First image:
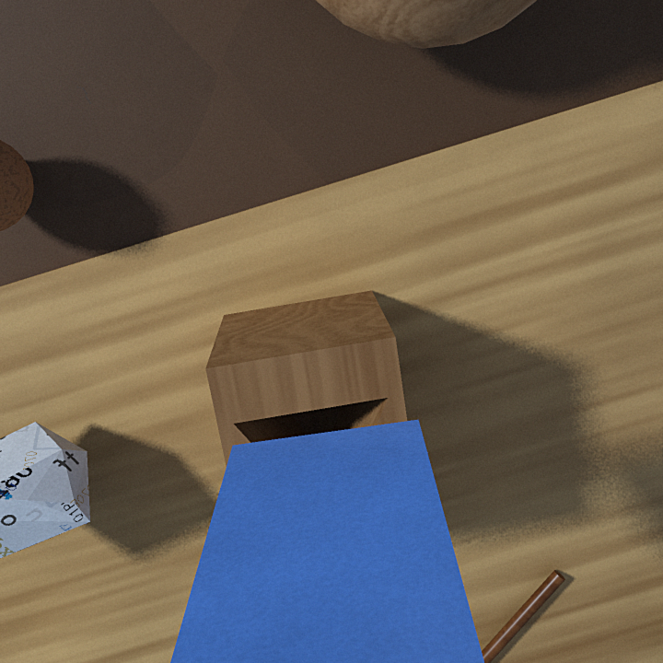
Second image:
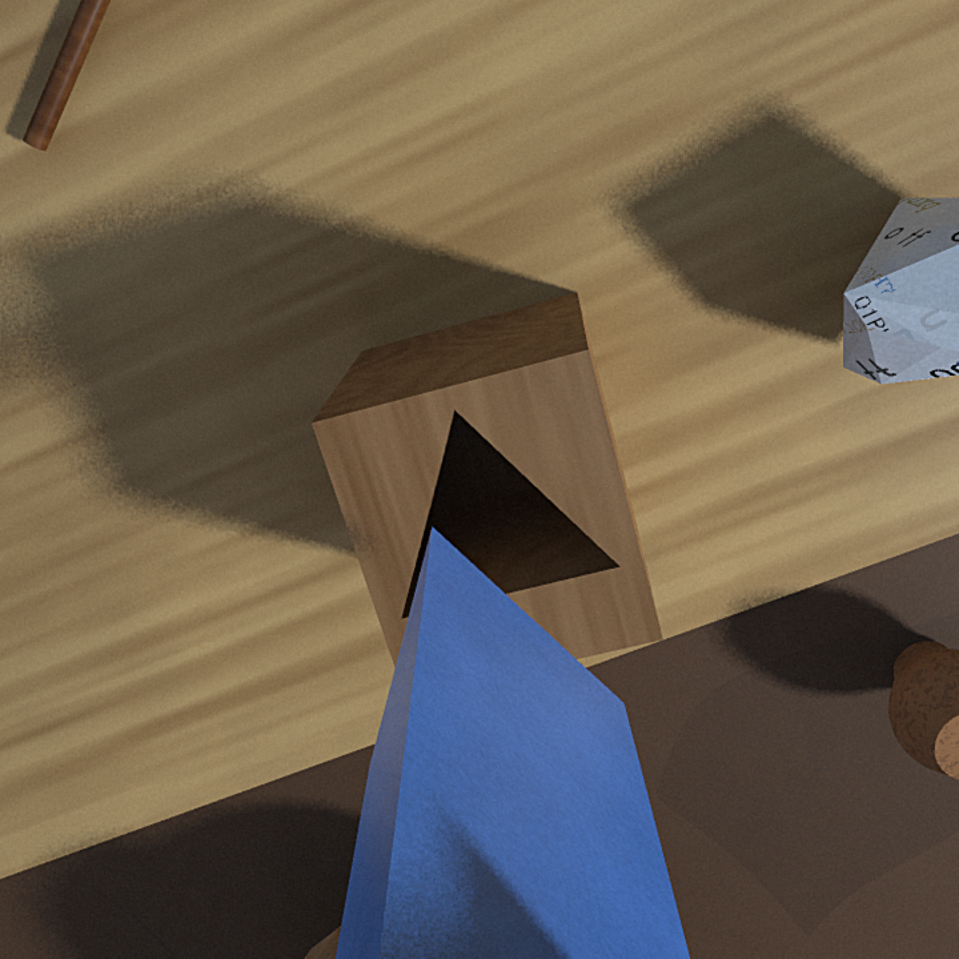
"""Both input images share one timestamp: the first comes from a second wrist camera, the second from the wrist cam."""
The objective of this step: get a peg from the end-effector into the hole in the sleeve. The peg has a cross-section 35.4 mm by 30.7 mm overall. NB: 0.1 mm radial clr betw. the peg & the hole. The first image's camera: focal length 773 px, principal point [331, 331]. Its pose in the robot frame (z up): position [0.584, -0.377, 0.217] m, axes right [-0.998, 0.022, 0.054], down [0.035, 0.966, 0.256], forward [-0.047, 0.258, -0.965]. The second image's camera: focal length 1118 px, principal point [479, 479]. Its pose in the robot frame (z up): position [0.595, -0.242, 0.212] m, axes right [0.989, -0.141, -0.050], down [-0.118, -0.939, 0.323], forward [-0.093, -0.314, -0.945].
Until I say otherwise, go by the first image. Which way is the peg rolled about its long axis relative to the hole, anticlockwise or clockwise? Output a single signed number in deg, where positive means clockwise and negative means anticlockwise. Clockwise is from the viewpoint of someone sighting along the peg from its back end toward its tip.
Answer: 0
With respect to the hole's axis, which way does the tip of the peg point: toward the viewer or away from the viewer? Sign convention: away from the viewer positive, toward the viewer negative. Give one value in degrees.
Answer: -2
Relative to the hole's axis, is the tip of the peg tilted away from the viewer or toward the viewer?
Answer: toward
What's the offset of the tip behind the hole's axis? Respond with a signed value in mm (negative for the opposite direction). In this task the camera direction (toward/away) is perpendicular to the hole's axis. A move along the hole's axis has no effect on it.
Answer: -6.8
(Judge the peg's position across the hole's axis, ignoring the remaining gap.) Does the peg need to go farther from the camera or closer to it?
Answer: Farther from the camera, by 6.8 mm.
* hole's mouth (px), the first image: [318, 451]
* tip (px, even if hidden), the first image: [333, 478]
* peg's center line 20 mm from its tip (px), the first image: [333, 533]
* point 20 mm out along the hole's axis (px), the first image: [321, 491]
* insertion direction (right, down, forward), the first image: [-0.05, -0.26, 0.97]
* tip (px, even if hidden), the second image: [475, 664]
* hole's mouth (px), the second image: [491, 534]
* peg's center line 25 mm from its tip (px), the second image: [474, 763]
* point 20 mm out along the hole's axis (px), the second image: [486, 587]
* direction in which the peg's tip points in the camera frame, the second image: [0.00, -0.29, 0.96]
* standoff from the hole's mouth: 28.6 mm
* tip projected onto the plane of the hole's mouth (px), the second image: [485, 576]
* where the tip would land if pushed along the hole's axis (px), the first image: [326, 423]
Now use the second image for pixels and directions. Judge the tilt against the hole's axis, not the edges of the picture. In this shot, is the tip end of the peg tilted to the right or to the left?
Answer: It's tilted to the left.
